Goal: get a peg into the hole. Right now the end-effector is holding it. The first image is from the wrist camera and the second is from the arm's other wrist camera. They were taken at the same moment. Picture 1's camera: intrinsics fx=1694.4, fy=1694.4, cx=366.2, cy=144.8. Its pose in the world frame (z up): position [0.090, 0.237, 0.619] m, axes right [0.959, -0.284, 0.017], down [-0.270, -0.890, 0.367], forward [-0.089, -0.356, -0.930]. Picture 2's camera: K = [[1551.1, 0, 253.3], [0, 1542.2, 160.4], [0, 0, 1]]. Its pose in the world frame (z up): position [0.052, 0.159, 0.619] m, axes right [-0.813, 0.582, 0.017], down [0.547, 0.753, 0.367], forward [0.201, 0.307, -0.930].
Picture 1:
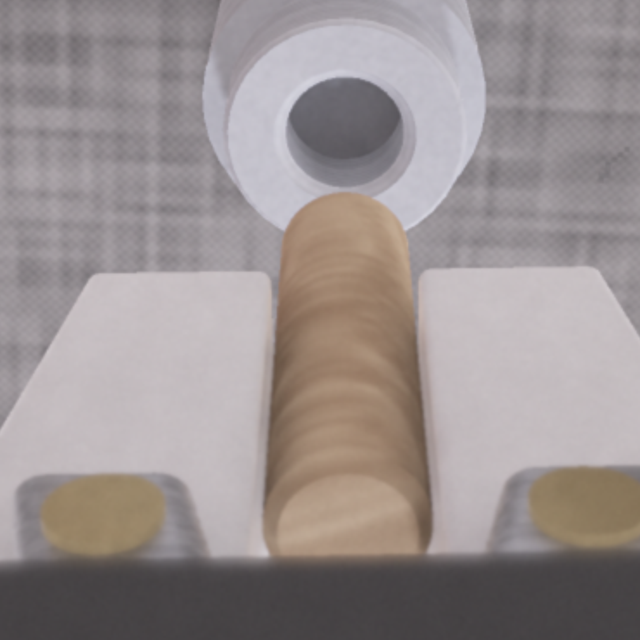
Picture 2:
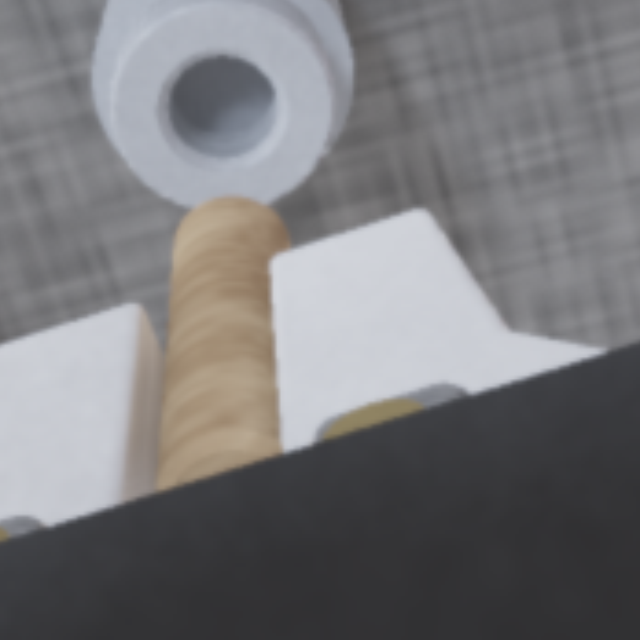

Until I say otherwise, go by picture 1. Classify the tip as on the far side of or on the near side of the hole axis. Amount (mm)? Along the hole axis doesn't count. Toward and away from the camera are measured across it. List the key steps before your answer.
Picture 1: tip at (344,245), hole at (344,137)
Picture 2: tip at (232,244), hole at (223,111)
Let g be the gap along the axis, d the offset away from picture 1's camera, and s the offset to the right in picture 1
s ≈ -0.1 mm
In picture 1 it looks 6.6 mm out along the axis: 0.36 g + 0.93 d = 6.6
In picture 2 it looks 8.9 mm out along the axis: 0.34 g - 0.88 d + 0.32 s = 8.9
Solving: g = 22.3 mm, d = -1.5 mm
So: near side, 1.5 mm
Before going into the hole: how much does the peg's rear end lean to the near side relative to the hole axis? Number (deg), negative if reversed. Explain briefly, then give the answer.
If it were straight, the peg would be seen about 25° from end-on
It's seen about 25° from end-on
Its rear end leans 25 - 25 = 0°
So: 0
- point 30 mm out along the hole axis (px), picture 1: (347,326)
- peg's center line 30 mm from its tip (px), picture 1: (347,528)
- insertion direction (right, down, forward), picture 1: [-0.02, -0.37, 0.93]
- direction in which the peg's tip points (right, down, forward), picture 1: [-0.02, -0.37, 0.93]
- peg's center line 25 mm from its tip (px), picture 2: (233,445)
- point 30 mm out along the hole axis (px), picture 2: (222,274)
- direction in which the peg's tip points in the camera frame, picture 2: [-0.02, -0.37, 0.93]
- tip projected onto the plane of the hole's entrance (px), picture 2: (231,128)
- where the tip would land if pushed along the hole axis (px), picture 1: (343,116)
